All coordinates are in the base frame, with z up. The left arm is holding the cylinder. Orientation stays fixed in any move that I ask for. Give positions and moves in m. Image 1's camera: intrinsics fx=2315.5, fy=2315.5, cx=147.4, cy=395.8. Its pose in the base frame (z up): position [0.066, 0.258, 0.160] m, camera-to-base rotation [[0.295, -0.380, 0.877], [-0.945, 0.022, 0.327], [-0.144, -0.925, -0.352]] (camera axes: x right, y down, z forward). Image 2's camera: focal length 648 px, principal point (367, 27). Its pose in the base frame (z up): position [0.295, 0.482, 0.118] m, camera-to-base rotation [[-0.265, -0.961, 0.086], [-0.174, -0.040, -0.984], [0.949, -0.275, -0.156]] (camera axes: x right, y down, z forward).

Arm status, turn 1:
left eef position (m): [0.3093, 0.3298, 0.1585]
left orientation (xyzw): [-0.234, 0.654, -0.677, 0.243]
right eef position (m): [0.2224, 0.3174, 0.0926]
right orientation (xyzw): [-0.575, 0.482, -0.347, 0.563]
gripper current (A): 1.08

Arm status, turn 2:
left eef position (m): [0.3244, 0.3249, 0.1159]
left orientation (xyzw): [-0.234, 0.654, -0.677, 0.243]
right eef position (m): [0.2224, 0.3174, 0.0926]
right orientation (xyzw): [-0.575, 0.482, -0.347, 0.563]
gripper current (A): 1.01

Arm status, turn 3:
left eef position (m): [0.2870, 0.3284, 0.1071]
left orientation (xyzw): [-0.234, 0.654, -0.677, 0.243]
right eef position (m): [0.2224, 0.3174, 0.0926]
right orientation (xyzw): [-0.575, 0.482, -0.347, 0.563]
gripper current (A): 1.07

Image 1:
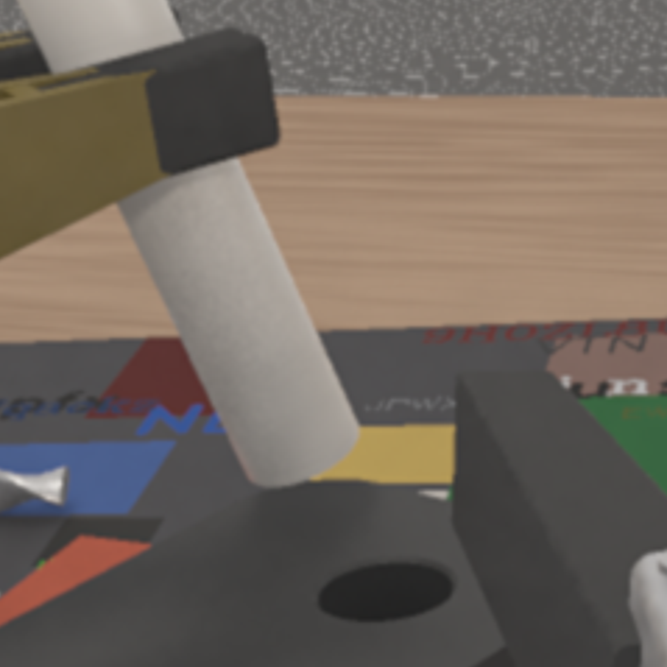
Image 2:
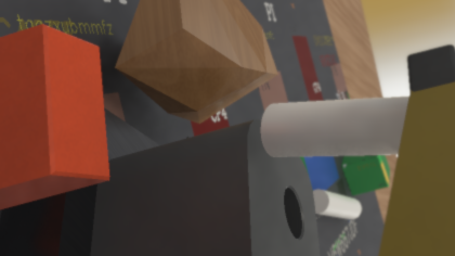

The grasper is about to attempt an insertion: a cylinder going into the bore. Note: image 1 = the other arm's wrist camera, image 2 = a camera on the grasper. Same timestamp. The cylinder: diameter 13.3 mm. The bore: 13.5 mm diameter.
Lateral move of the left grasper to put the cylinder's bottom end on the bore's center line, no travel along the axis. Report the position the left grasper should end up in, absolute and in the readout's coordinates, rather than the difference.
[0.2640, 0.3149, 0.1071]

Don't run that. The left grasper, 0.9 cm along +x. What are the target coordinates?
[0.2960, 0.3284, 0.1071]
